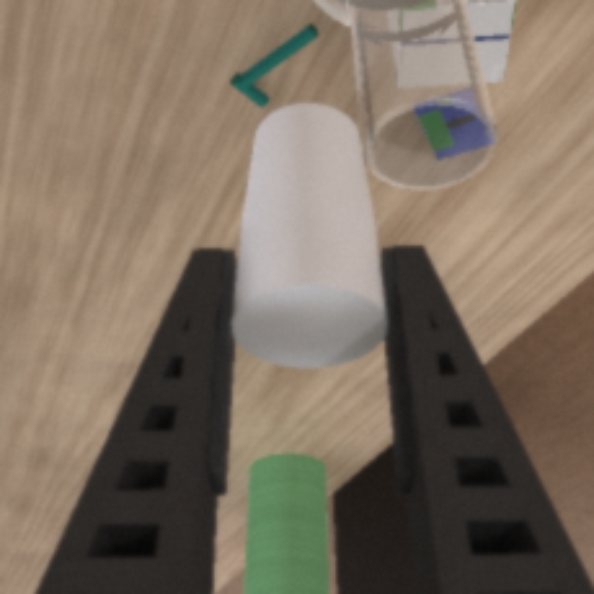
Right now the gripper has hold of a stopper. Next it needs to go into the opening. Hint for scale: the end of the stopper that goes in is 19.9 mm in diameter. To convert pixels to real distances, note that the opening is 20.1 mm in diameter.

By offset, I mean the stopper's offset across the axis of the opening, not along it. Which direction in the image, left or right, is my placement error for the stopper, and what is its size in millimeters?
Left, 20 mm

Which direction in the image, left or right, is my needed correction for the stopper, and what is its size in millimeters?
Right, 20 mm

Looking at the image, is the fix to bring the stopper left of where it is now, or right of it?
The fix is to bring it right.

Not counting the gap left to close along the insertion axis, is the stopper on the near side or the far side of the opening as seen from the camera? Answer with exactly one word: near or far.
near
